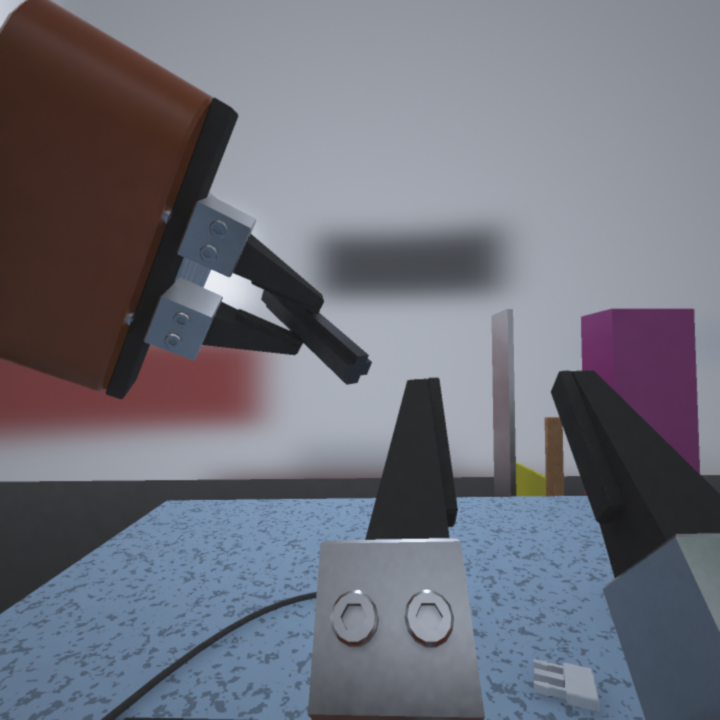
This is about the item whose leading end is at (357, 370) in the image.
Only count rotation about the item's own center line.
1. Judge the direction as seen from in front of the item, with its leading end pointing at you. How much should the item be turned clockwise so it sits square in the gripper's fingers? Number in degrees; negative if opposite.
11
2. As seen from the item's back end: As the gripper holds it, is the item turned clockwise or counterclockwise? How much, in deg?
clockwise, 11 deg
